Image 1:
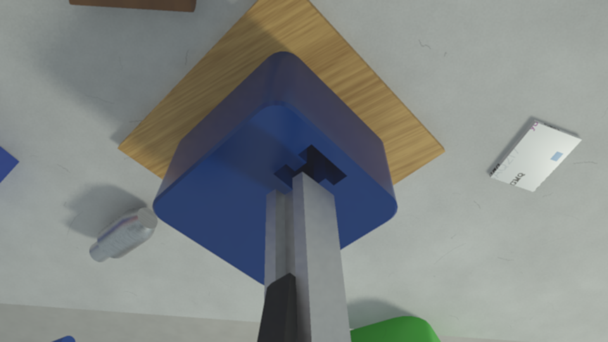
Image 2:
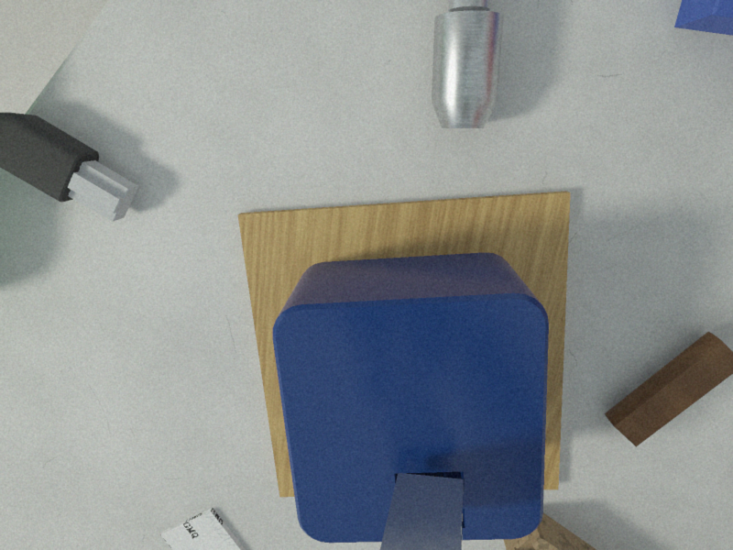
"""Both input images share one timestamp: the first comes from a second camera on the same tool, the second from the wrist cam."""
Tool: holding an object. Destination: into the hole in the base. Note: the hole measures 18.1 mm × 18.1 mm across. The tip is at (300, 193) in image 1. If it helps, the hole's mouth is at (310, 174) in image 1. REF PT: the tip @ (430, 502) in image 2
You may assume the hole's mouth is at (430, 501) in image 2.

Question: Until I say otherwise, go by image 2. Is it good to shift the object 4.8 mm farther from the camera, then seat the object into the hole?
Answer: Not yet. Tilt the object's rear end 8 degrees right and 4 degrees farther from the camera, pivoting on its tip. Roll it 2 degrees counterclockwise, as seen from its rear end. Then make that move, and slide it straight in.
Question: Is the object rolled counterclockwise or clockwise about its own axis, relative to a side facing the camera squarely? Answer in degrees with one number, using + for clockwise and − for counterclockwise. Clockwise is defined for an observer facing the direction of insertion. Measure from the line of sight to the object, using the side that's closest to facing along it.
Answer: -6
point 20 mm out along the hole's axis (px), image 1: (309, 215)
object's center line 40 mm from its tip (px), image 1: (305, 304)
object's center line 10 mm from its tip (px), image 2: (426, 530)
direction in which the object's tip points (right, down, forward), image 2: [0.20, -0.24, 0.95]
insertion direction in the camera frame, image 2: [0.05, -0.29, 0.96]
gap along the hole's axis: 6.0 mm
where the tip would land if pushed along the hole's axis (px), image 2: (428, 486)
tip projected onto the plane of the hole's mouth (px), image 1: (300, 182)
